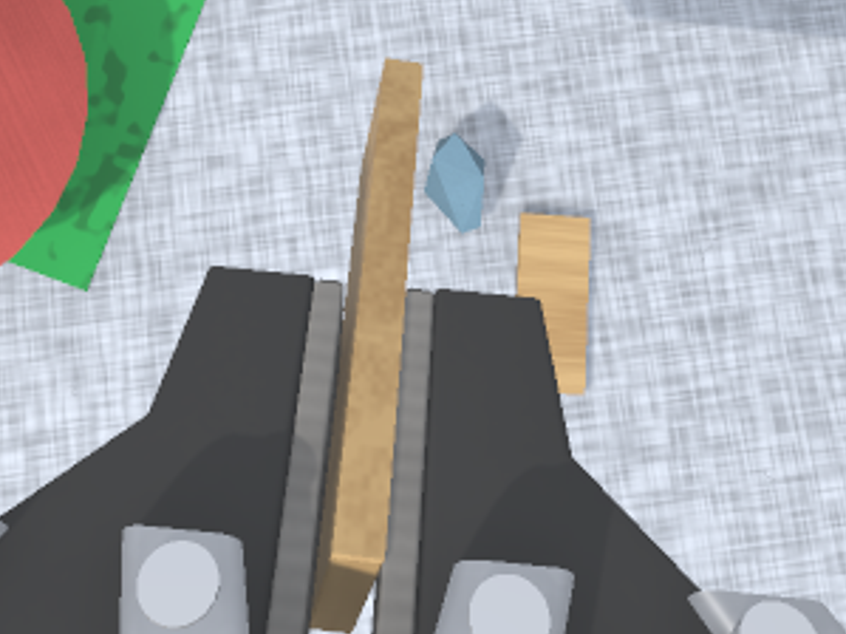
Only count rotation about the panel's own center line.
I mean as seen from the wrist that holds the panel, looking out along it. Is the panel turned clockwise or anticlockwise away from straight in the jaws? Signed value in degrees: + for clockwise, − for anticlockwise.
+4.9
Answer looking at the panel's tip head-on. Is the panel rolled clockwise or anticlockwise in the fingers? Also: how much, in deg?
Anticlockwise, 4.9°
